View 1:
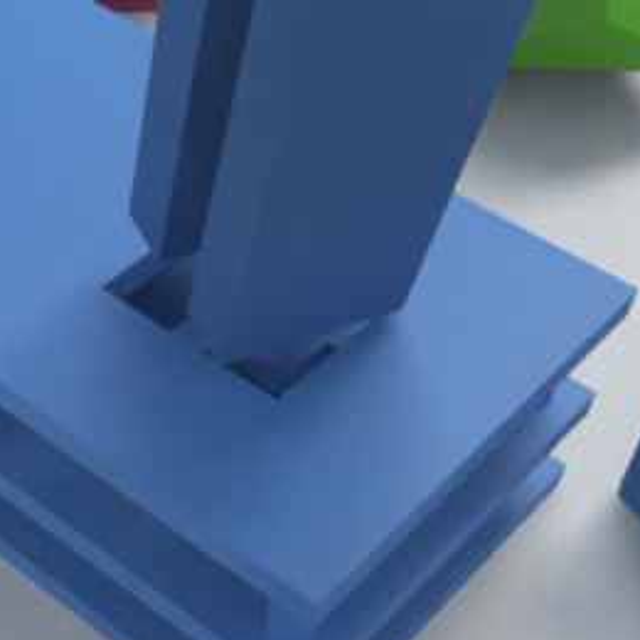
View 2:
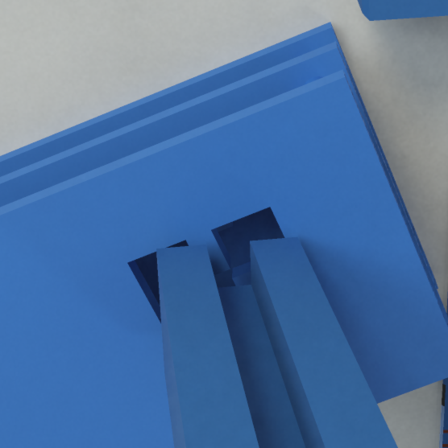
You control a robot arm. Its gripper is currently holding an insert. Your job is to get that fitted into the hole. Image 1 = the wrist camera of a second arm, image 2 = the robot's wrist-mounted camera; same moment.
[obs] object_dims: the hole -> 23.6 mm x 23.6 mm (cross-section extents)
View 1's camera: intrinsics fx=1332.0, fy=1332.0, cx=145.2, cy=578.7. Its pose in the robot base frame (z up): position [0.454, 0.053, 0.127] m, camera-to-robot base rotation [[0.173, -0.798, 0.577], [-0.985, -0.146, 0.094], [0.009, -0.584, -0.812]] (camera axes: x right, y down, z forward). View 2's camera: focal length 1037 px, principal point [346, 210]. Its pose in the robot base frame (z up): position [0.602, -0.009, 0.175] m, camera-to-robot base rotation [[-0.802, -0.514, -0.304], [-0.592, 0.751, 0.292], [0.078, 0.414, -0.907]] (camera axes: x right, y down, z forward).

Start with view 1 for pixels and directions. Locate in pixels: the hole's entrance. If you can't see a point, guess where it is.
[260, 283]

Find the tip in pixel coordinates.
[262, 267]

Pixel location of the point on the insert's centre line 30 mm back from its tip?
[332, 21]

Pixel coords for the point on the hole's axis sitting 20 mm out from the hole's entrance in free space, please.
[277, 118]

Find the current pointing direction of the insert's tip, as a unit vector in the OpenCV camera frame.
[-0.12, 0.49, 0.87]

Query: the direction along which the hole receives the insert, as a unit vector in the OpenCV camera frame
[-0.01, 0.58, 0.81]

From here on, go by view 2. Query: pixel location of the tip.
[229, 303]

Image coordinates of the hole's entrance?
[230, 297]

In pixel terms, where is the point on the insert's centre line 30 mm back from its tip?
[258, 406]

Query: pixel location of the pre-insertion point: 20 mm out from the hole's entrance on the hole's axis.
[226, 367]

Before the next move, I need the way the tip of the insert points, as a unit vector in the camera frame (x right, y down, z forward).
[-0.22, -0.36, 0.91]

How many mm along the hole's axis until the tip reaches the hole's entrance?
2.1 mm

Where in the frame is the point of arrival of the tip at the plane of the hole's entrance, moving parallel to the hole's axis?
[229, 296]

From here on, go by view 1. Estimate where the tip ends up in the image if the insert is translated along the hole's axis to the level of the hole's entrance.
[260, 282]

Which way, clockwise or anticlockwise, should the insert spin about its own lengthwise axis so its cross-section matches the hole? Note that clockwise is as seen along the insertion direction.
Anticlockwise

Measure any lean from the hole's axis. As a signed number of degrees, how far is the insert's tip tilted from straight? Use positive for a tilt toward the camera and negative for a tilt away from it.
-5.6°

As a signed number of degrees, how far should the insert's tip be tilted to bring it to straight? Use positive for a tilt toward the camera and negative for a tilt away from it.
+5.6°

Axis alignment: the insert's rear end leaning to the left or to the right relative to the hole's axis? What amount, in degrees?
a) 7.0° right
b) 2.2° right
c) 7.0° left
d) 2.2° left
a

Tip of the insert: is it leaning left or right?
Left.

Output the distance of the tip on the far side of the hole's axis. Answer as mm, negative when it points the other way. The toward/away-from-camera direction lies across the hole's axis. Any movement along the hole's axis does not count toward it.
0.1
